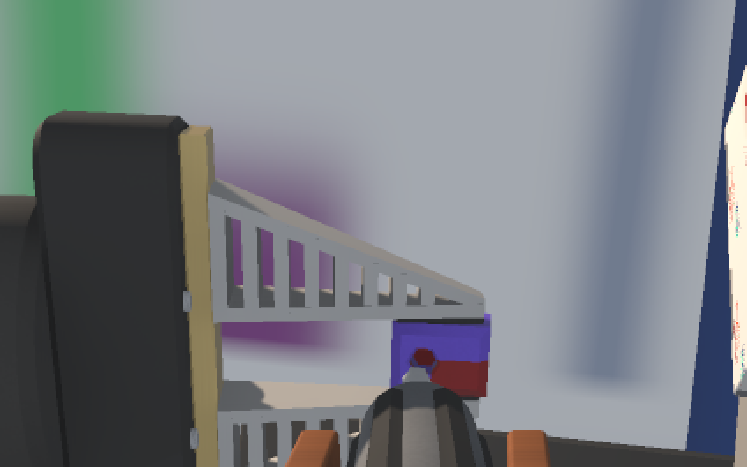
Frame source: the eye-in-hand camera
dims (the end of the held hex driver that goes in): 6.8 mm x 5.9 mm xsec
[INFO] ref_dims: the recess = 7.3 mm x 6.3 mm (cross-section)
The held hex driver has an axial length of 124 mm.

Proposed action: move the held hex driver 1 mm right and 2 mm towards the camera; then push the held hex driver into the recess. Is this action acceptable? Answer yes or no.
No. Swing the held hex driver's tail end 3° left and 7° away from the camera, pivoting on its tip. Roll it 5° counterclockwise, as seen from its tail end. Then make that move, and guide it straight in.
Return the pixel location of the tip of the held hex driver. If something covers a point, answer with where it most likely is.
[416, 379]
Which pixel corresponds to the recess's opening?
[423, 363]
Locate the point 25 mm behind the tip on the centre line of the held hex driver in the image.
[417, 401]
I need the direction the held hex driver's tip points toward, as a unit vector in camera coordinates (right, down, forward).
[-0.08, -0.27, 0.96]
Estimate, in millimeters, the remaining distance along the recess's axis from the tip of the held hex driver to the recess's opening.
8 mm
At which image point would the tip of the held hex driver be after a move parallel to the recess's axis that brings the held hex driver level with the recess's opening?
[418, 368]
